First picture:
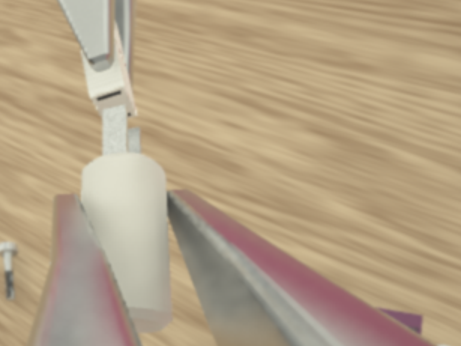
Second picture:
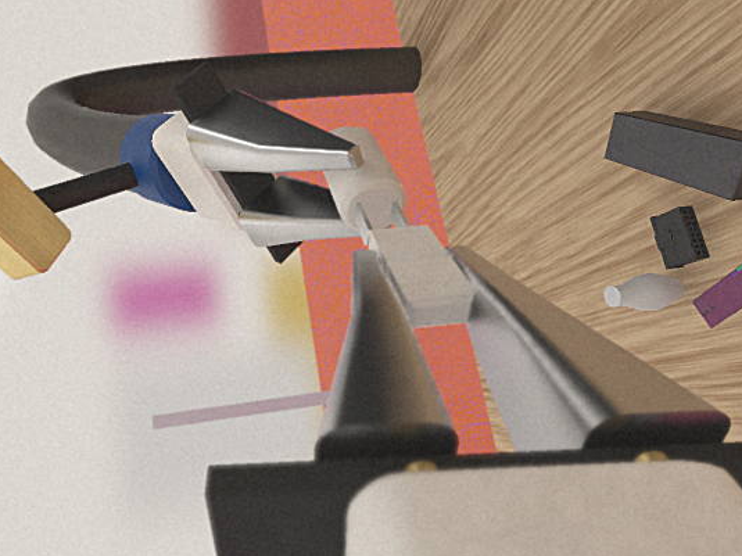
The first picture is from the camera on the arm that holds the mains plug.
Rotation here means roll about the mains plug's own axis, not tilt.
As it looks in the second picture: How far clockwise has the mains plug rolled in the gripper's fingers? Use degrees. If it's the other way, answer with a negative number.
29
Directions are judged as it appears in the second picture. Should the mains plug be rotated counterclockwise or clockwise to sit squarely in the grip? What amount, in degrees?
Counterclockwise, 29°
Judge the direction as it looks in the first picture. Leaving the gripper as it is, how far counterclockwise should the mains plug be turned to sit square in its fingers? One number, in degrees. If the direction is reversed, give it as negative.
-29
